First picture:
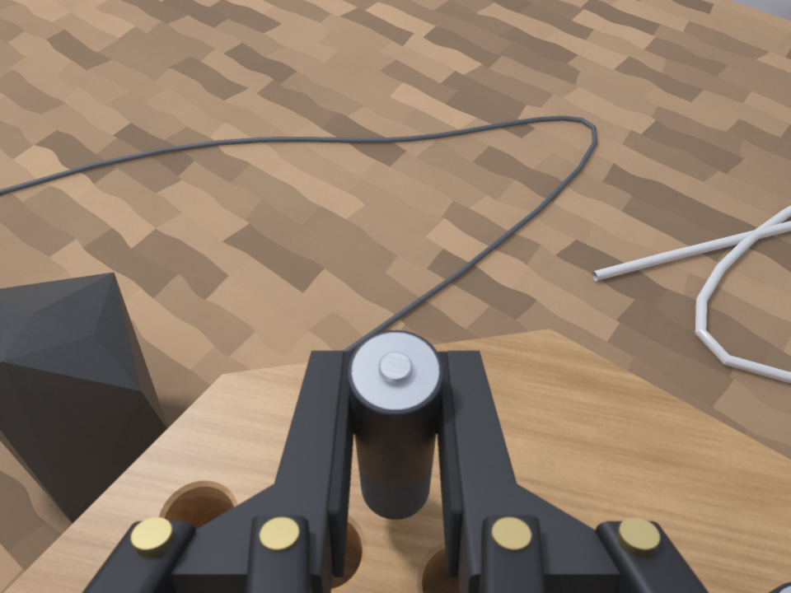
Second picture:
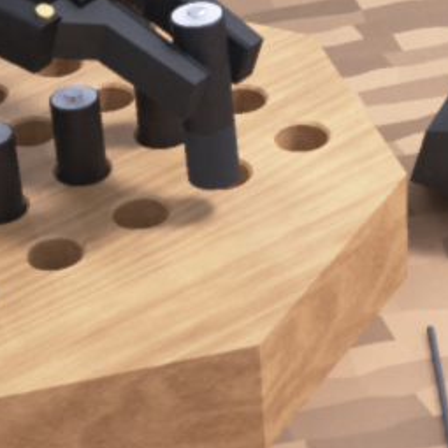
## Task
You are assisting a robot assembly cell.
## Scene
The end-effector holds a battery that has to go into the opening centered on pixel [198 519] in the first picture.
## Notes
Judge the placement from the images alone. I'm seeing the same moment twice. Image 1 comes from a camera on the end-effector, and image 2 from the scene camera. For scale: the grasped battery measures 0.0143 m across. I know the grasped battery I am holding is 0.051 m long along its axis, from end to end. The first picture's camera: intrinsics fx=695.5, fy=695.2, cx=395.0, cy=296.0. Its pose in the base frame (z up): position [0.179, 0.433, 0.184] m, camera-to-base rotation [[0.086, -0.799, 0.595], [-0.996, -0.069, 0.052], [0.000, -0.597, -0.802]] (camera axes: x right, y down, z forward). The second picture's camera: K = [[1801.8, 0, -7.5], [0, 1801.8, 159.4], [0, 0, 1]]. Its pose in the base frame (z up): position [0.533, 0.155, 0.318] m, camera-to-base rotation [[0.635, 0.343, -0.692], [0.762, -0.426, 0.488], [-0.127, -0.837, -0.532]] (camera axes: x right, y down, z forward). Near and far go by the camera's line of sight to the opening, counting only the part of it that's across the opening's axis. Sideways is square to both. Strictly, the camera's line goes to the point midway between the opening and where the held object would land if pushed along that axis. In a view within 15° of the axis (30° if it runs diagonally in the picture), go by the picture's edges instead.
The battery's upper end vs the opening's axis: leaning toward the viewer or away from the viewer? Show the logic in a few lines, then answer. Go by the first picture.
If it were straight, the battery would be seen about 21° from end-on
It's seen about 19° from end-on
Its upper end leans 21 - 19 = 2° toward the viewer, so its tip points away from the viewer
Answer: Toward
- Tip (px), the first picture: (395,485)
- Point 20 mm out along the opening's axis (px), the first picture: (174,483)
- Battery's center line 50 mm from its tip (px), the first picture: (395,369)
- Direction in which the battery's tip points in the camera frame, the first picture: [0.00, 0.57, 0.82]
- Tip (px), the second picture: (214,177)
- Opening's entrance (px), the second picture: (300,135)
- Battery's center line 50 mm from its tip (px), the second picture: (196,14)
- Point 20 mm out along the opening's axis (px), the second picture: (298,76)
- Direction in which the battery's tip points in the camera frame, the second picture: [0.15, 0.85, 0.51]
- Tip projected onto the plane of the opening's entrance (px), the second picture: (216,208)
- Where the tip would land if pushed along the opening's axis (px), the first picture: (395,503)
